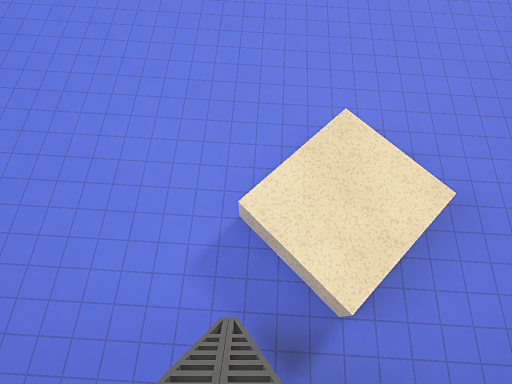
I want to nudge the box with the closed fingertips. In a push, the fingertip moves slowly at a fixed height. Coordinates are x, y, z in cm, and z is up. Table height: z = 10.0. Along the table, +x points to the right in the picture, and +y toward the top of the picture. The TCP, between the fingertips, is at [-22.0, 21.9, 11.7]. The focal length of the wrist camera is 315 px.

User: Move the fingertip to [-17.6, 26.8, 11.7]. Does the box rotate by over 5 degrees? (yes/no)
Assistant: no

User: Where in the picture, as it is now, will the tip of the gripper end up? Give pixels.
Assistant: [312, 236]

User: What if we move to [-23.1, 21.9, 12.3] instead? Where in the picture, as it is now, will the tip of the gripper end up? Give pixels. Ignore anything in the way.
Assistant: [206, 332]
